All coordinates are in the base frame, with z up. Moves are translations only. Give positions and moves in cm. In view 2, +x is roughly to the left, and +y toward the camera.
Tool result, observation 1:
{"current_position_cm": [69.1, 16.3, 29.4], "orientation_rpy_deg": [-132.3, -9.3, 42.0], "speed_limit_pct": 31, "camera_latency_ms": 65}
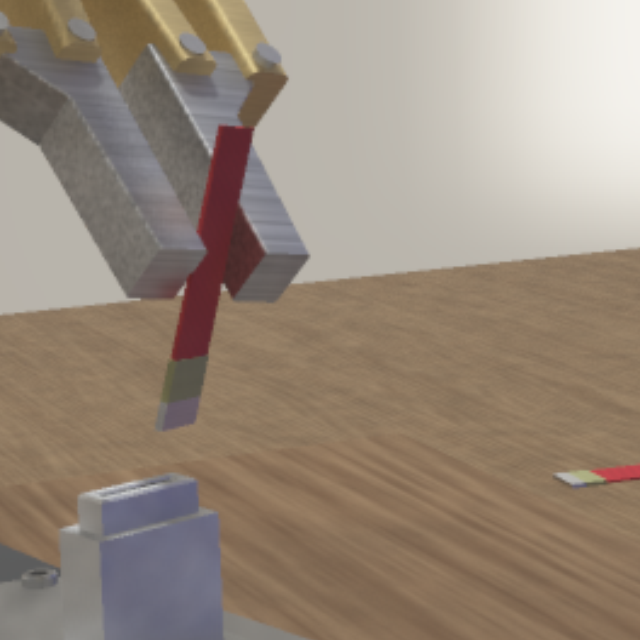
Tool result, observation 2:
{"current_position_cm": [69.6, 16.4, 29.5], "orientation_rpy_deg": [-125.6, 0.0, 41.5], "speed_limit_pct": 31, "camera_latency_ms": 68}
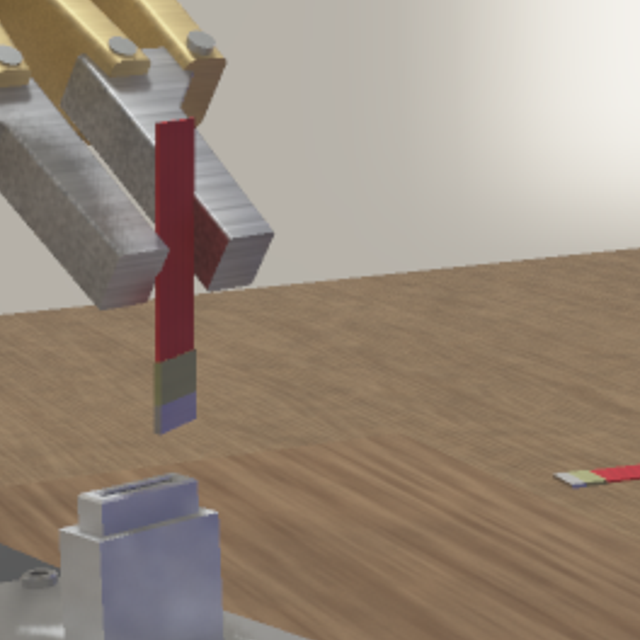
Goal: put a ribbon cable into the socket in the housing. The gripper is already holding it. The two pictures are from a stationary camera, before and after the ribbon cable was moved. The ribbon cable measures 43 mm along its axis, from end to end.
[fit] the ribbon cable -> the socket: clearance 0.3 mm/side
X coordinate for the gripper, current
69.6

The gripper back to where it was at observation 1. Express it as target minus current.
[-0.5, -0.1, -0.1]
